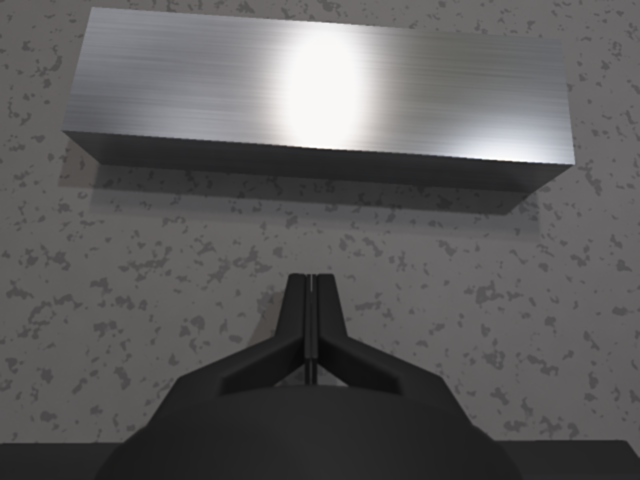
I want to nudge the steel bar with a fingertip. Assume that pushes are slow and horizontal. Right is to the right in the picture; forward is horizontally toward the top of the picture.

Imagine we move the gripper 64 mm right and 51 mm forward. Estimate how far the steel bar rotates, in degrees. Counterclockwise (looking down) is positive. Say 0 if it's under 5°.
15

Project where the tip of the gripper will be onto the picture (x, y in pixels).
(519, 126)
